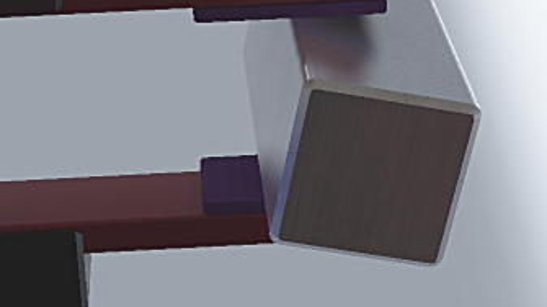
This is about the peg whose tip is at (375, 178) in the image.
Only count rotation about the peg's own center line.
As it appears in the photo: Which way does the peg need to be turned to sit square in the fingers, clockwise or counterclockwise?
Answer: counterclockwise
